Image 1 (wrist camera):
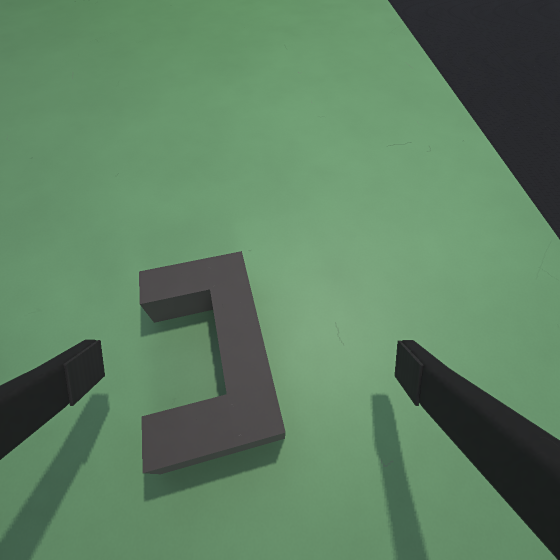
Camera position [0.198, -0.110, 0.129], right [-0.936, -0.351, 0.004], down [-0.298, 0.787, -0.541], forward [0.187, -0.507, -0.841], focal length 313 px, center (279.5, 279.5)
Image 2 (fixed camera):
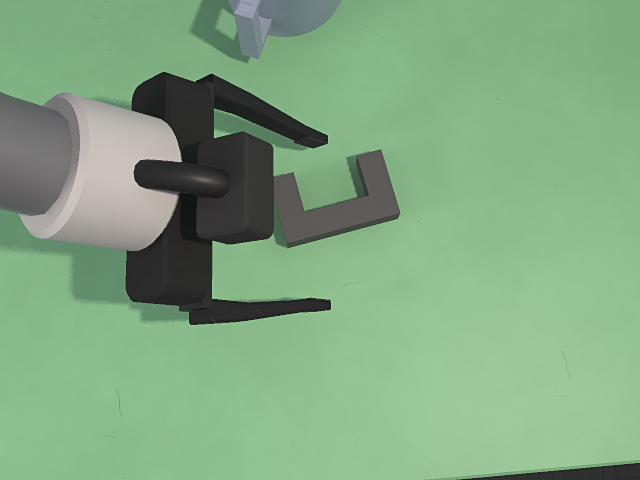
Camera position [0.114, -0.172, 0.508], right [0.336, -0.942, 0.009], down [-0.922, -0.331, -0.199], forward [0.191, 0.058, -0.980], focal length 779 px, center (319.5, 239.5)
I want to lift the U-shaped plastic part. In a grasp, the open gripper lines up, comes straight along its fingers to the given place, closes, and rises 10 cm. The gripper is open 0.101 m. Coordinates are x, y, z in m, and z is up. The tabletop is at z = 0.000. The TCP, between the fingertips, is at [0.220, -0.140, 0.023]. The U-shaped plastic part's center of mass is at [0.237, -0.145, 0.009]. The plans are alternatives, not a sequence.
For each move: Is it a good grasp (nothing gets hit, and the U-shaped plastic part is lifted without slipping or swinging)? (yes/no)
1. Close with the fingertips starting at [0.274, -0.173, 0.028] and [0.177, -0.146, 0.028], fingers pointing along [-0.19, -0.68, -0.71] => no
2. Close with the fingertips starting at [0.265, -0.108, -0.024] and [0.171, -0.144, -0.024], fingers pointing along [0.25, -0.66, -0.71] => no
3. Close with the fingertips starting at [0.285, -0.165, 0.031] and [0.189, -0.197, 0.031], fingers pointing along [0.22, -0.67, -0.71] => no
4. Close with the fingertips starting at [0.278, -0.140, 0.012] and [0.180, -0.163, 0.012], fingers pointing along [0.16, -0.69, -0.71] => yes
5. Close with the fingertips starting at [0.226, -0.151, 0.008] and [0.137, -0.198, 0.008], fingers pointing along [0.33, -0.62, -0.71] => no
